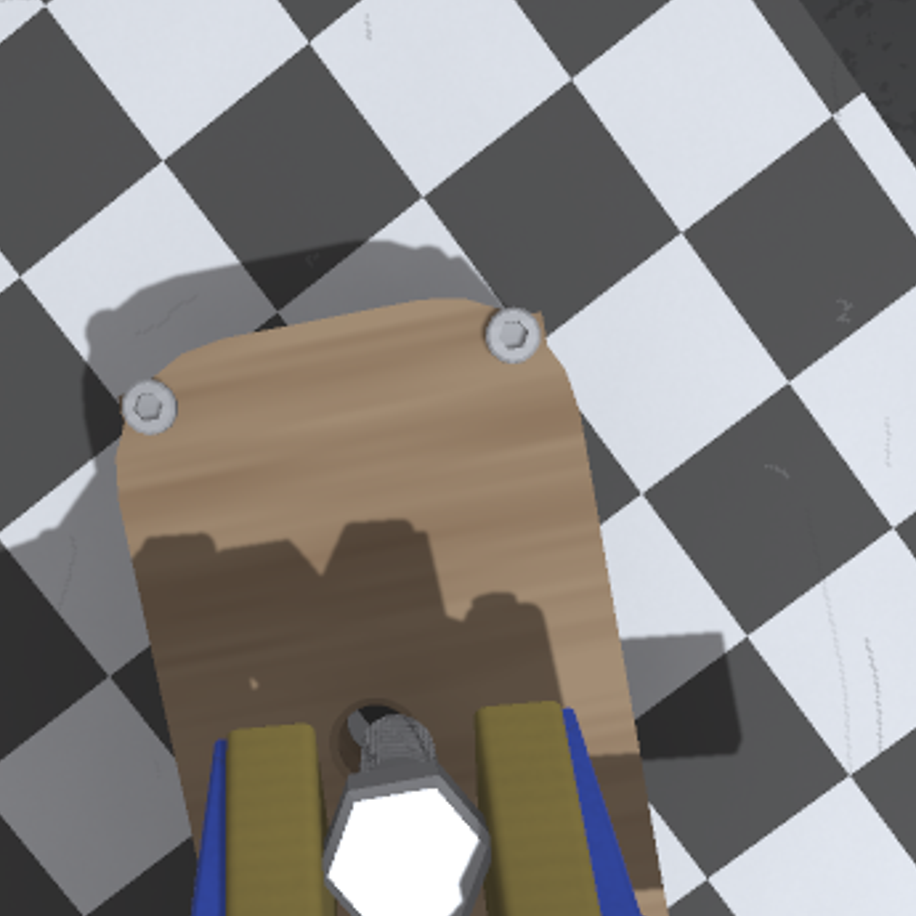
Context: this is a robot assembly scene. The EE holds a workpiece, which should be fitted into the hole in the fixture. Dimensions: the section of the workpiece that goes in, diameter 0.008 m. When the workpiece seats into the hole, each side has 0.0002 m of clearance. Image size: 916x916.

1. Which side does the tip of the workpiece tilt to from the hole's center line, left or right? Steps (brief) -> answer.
Tip at [397, 750]
30 mm back along its center line: [402, 810]
If it were straight, that would be at [386, 808]
The difference has a component of 15.9 px right
At about 11.26 px/mm, that's 15.9 / 11.26 = 1.4 mm
Its back end leans asin(1.4 / 30) = 3° that way, so its tip points left
So: left
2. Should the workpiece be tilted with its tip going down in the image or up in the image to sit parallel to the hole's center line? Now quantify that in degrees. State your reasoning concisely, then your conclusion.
Tip at [397, 750]
30 mm back along its center line: [402, 810]
If it were straight, that would be at [386, 808]
The difference has a component of 2.7 px down in the image
At about 11.03 px/mm, that's 2.7 / 11.03 = 0.2 mm
Its back end leans asin(0.2 / 30) = 0° that way
So: 0°
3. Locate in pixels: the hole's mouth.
[376, 743]
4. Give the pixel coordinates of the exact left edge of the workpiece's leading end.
[361, 750]
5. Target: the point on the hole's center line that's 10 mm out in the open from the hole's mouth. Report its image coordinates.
[371, 760]
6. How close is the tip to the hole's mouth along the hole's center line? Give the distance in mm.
Unclear when looking along the axis: roughly 0 to 11 mm. A side view would help.
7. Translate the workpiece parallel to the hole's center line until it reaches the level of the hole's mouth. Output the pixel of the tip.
[397, 745]
